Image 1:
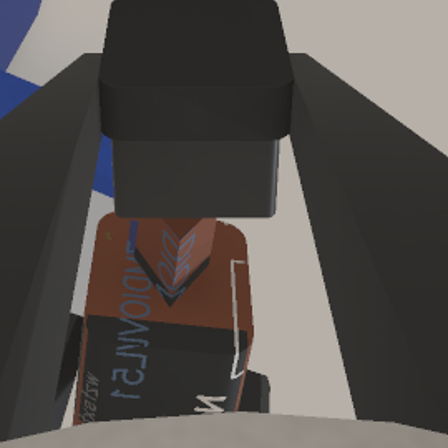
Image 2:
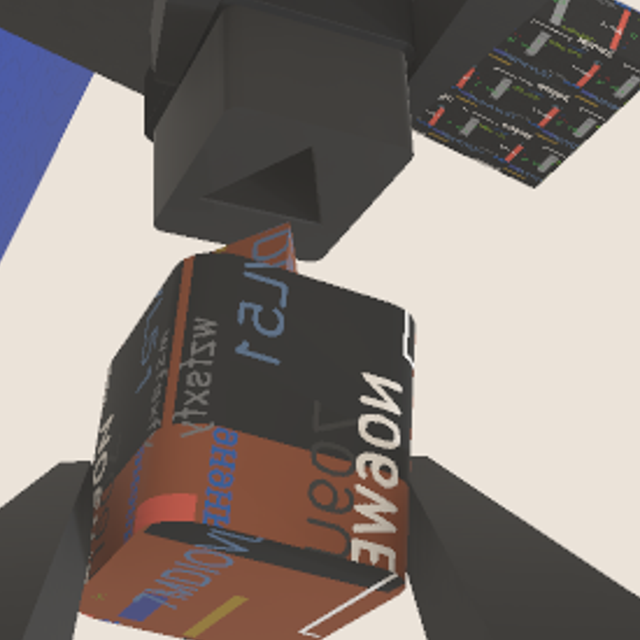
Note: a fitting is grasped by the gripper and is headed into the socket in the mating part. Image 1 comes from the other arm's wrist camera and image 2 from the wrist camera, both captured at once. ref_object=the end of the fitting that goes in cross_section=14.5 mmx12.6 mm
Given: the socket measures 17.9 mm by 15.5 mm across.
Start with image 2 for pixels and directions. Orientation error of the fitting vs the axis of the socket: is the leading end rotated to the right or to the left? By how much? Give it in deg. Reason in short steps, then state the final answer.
Leading end at (263, 254)
30 mm back along its center line: (242, 459)
If it were straight, that would be at (270, 466)
The difference has a component of 27.2 px to the left
At about 8.3 px/mm, that's 27.2 / 8.3 = 3.3 mm
Its tail end leans asin(3.3 / 30) = 6° that way, so its leading end points to the right
Answer: right, 6°

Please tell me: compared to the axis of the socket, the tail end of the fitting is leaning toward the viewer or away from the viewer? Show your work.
If it were straight, the fitting would be seen about 58° from end-on
It's seen about 55° from end-on
Its tail end leans 58 - 55 = 3° toward the viewer, so its leading end points away from the viewer
Answer: toward

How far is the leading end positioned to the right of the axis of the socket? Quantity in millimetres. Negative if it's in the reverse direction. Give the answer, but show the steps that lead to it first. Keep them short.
Leading end at (263, 254), socket at (277, 192)
Gap along the axis ≈ 10.3 mm
Pushed straight in, it lands at (261, 188)
Its miss has a component of 16.0 px to the left
Scale that way ≈ 7.47 px/mm
Offset = 16.0 / 7.47 = 2.1 mm
Answer: -2.1

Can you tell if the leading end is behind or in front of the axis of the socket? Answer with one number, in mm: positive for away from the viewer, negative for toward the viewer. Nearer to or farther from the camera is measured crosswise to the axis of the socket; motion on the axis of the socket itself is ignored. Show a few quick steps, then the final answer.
Image 2: leading end at (263, 254), socket at (277, 192)
Image 1: leading end at (180, 212), socket at (194, 165)
Let g be the gap along the axis, d the offset away from image 2's camera, and s the offset to the right in image 2
s ≈ -2.1 mm
In image 2 it looks 7.9 mm out along the axis: 0.82 g + 0.57 d = 7.9
In image 1 it looks 8.5 mm out along the axis: 0.82 g - 0.52 d + 0.24 s = 8.5
Solving: g = 10.3 mm, d = -1.0 mm
Answer: -1.0
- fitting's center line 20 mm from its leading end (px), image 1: (167, 296)
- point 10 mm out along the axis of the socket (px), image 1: (193, 211)
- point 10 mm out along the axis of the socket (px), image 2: (280, 255)
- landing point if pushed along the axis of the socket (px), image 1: (180, 165)

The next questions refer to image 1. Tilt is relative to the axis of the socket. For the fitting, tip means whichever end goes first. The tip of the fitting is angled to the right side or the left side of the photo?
It is angled to the right side.

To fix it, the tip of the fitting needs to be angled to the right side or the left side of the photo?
It needs to be angled to the left side.

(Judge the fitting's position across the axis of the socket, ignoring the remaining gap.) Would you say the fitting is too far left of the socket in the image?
Yes

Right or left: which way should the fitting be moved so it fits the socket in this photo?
right
